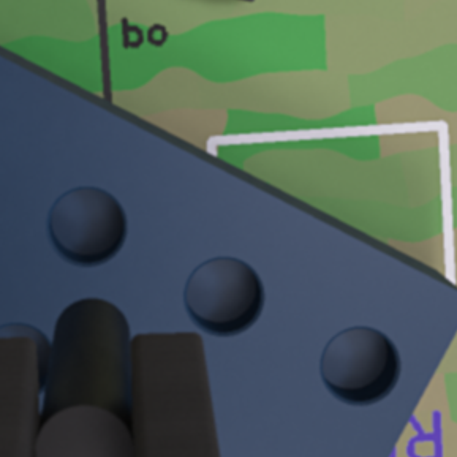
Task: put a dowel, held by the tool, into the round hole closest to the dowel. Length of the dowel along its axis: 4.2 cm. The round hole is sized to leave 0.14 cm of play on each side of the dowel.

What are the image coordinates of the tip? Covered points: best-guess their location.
[92, 334]
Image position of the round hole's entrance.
[86, 226]
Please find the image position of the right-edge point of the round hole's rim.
[124, 226]
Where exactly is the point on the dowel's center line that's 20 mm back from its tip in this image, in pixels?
[88, 383]
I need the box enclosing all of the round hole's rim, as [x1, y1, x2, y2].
[49, 189, 124, 263]
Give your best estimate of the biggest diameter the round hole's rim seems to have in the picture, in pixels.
75
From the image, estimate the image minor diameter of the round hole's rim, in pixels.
74
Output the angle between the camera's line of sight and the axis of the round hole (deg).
11
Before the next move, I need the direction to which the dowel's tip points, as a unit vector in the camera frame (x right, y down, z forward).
[0.01, -0.13, 0.99]
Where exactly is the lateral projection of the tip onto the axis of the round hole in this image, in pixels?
[81, 282]
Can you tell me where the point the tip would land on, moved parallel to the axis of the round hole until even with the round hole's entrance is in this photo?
[95, 268]
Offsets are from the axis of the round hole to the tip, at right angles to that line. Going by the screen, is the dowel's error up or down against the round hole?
The error is down on the screen.
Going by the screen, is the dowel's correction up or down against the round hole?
The correction is up on the screen.
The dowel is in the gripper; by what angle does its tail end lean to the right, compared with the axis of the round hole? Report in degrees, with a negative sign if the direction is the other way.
0
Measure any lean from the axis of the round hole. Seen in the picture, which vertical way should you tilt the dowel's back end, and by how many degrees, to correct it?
Up, 4°
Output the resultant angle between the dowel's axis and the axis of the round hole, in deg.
4
